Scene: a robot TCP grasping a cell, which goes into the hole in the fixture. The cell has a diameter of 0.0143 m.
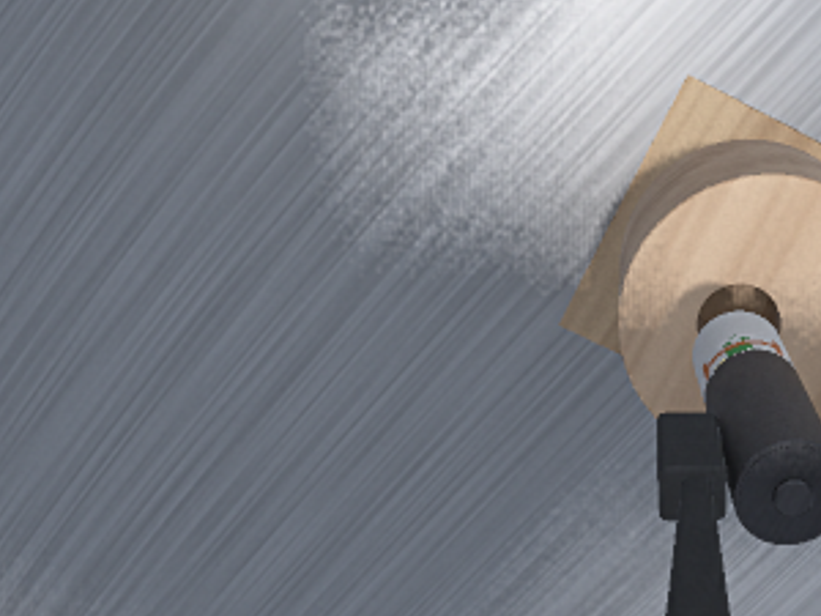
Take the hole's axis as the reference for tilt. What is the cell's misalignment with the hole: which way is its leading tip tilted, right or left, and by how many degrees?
Left, 2 degrees
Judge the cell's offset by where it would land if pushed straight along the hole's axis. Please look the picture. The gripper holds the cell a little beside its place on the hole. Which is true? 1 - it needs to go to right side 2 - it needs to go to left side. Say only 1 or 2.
1
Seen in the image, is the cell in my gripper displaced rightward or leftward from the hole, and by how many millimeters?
Leftward, 1.5 mm
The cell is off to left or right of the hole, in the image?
Left
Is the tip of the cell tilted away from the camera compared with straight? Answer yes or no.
no
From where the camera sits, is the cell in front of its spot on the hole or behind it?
in front
